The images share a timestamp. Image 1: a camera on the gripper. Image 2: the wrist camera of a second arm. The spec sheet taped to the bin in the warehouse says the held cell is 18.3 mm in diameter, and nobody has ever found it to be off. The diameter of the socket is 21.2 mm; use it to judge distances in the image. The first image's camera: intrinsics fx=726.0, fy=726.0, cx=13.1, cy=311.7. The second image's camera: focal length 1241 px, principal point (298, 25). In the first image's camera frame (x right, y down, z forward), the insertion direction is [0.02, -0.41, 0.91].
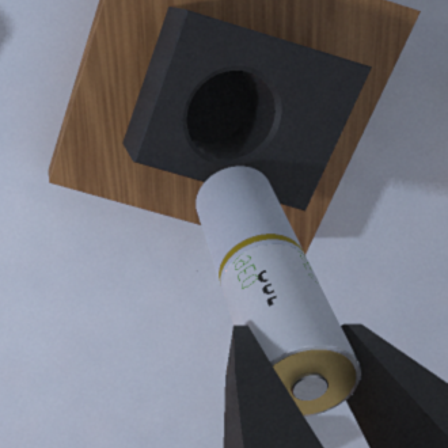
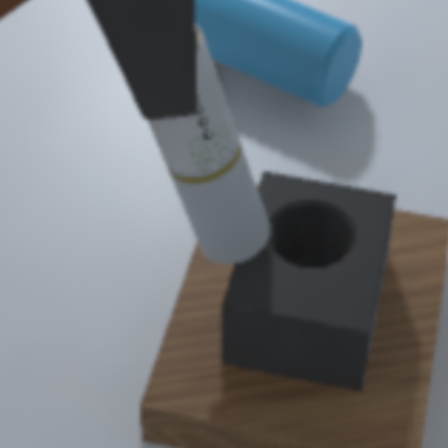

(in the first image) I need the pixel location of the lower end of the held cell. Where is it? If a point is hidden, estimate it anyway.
(233, 198)

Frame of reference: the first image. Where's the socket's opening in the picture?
(232, 116)

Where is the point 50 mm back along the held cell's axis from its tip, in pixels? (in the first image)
(286, 329)

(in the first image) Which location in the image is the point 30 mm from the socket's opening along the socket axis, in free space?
(269, 141)

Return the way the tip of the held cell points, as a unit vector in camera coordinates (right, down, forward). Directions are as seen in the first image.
[0.03, -0.63, 0.77]

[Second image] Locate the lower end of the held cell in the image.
(234, 235)

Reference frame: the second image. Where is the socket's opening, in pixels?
(311, 233)

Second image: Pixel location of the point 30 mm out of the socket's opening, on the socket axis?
(317, 150)

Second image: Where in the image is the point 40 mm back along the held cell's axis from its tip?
(192, 124)

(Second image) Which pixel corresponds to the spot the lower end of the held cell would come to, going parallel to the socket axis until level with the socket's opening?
(234, 241)

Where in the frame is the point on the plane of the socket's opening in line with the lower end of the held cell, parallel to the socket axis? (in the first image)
(230, 196)

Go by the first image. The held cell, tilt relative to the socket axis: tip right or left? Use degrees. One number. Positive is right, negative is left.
0

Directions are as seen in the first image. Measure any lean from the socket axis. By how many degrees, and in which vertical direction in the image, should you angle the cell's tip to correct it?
15° down

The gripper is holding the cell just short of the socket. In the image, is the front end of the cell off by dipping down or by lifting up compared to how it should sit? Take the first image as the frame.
up

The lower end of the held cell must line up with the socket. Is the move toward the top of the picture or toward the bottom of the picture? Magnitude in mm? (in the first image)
up, 20 mm

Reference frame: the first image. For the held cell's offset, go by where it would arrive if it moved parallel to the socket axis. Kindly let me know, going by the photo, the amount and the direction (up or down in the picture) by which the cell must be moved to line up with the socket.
Up, 20 mm

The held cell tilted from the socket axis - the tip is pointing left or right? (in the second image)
right

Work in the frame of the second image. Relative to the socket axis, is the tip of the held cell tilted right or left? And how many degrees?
right, 15 degrees
